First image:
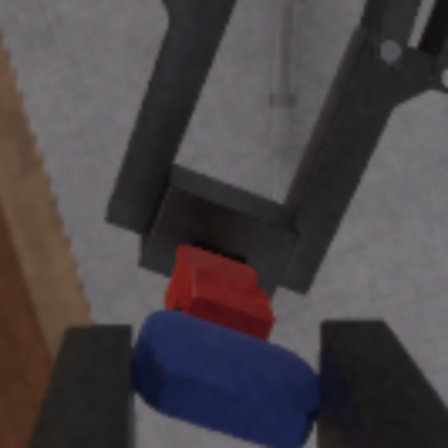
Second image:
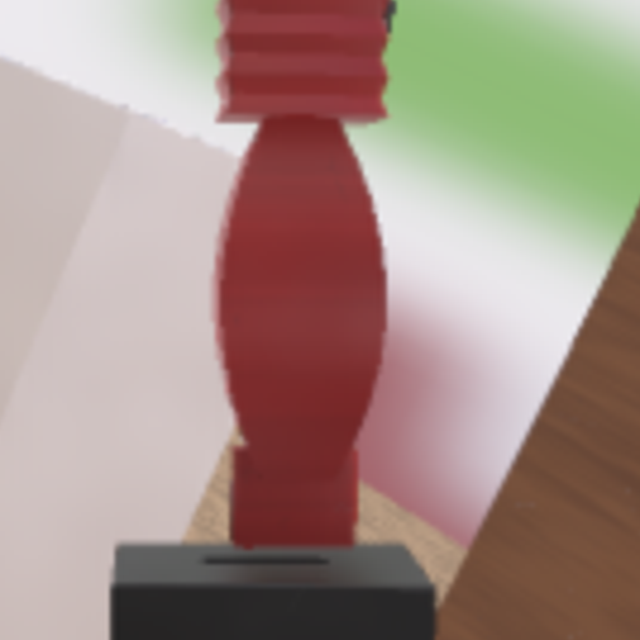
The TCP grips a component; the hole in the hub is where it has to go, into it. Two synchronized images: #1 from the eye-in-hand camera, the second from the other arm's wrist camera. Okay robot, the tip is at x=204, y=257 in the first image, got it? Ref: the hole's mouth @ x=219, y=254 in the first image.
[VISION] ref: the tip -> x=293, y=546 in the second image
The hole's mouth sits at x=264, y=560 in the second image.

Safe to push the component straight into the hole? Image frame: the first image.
No. Shift the component 3.2 mm to the right. Then push it straight in.
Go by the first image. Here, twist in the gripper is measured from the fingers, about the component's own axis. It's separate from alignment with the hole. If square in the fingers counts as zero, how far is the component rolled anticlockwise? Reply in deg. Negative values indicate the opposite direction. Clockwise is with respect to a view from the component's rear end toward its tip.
-20
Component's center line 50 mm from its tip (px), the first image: x=217, y=332
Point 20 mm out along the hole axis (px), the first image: x=225, y=280
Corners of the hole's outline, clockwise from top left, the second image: x=199, y=557, x=327, y=558, x=330, y=563, x=200, y=563
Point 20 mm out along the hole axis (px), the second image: x=267, y=350
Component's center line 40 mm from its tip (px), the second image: x=298, y=125
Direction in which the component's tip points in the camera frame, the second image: [0.00, 0.95, 0.31]
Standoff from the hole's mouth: 1.1 mm
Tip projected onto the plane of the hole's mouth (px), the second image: x=293, y=557
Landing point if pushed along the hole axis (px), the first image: x=204, y=256
